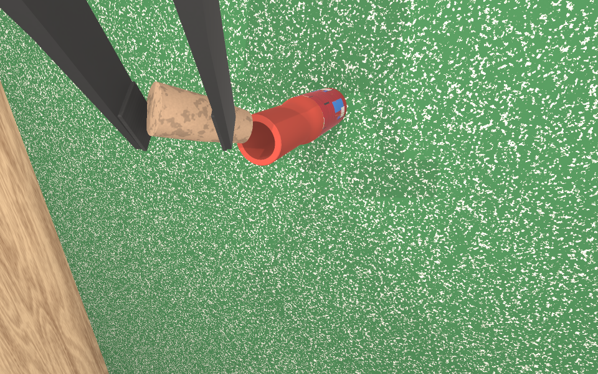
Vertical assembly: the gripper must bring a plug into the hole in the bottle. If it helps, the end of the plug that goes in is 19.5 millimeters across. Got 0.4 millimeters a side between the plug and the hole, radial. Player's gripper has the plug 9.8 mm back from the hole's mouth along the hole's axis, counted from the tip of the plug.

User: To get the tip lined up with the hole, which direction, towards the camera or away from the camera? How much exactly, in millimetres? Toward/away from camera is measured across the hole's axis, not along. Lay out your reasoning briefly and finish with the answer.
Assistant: Tip at (243, 126), hole at (257, 141)
Gap along the axis ≈ 9.8 mm
Pushed straight in, it lands at (254, 123)
Its miss has a component of 4.3 px towards the camera
Scale that way ≈ 1.63 px/mm
Offset = 4.3 / 1.63 = 2.6 mm
Final answer: away, 2.6 mm

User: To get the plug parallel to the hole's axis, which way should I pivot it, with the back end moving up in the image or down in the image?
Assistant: down

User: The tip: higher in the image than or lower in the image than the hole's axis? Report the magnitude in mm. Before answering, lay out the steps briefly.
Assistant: Tip at (243, 126), hole at (257, 141)
Gap along the axis ≈ 9.8 mm
Pushed straight in, it lands at (254, 123)
Its miss has a component of 17.8 px up in the image
Scale that way ≈ 2.01 px/mm
Offset = 17.8 / 2.01 = 8.9 mm
Final answer: higher, 8.9 mm

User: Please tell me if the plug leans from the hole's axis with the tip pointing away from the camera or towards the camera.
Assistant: towards

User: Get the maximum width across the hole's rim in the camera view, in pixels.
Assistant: 40 px

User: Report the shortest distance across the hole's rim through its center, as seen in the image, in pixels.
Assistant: 32 px

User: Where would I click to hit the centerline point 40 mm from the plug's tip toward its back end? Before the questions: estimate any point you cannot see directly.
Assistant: (153, 109)

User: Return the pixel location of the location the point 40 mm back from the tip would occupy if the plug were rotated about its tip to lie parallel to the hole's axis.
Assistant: (182, 149)

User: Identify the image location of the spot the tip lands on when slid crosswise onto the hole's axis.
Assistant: (247, 145)
